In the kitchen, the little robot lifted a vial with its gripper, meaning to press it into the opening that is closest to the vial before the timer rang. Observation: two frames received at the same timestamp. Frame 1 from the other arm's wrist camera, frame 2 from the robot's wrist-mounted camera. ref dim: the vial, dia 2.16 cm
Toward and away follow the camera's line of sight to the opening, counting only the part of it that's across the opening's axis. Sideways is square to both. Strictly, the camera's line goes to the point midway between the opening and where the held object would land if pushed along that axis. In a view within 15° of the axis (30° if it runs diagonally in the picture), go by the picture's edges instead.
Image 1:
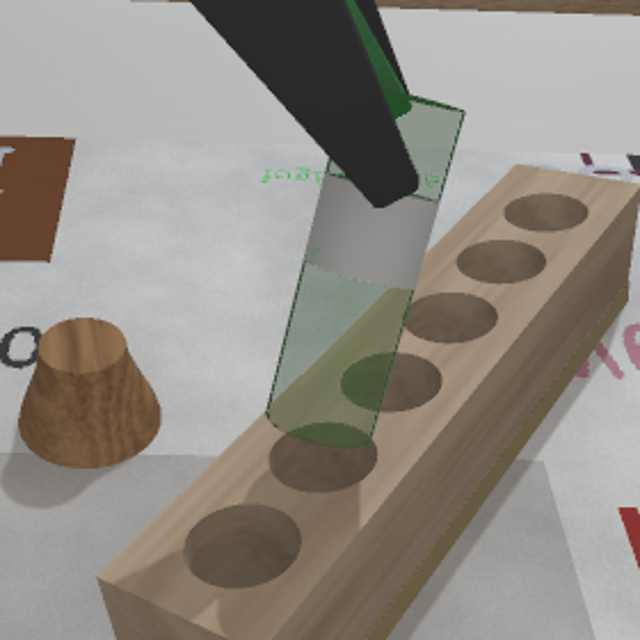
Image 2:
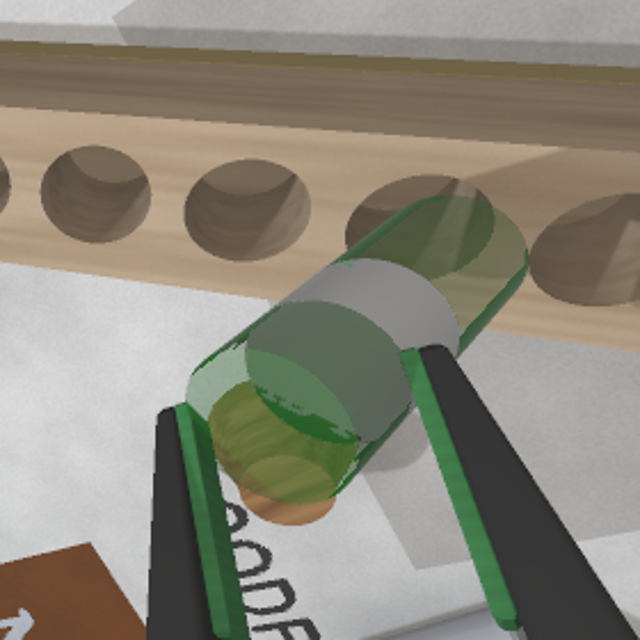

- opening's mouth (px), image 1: (322, 456)
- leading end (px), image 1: (317, 430)
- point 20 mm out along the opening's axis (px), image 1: (315, 377)
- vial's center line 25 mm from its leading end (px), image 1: (350, 307)
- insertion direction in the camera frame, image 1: [0.11, 0.75, 0.65]
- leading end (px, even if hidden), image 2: (450, 254)
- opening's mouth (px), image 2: (416, 231)
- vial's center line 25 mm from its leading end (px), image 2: (389, 310)
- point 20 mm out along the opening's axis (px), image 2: (435, 293)
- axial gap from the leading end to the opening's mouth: 9.6 mm
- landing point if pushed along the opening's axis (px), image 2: (440, 226)
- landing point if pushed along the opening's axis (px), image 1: (320, 467)
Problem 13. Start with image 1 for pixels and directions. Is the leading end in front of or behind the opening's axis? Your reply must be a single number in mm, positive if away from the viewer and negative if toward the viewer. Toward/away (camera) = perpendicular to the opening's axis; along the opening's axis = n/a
-3.4
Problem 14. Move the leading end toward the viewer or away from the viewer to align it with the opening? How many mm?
3.4 mm away
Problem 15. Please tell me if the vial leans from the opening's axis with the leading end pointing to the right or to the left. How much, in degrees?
20° left
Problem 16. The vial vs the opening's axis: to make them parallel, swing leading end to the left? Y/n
no
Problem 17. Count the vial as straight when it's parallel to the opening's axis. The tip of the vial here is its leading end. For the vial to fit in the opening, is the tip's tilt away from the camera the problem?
No
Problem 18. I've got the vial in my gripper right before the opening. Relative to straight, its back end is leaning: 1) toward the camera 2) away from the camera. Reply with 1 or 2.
2
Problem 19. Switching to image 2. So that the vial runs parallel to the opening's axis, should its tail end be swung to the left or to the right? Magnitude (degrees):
22° right
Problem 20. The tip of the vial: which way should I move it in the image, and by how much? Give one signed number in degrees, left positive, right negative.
22°
